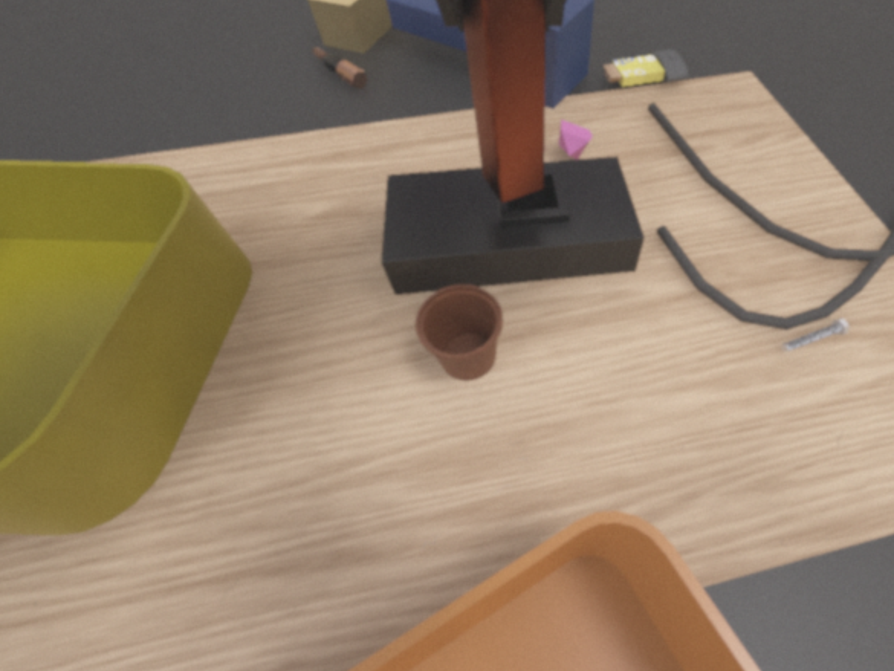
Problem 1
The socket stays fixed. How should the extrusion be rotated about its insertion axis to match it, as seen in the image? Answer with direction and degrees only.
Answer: clockwise 20 degrees
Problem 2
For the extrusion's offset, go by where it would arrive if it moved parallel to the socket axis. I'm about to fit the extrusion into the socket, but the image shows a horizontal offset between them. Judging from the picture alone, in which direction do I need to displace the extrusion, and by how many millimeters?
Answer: Right, 7.5 mm.
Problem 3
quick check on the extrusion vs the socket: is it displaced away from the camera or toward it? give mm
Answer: toward the camera, 4.9 mm
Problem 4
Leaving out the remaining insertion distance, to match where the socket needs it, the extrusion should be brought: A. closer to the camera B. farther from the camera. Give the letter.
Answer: B
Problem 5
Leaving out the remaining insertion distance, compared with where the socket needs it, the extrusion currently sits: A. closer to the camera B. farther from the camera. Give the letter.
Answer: A
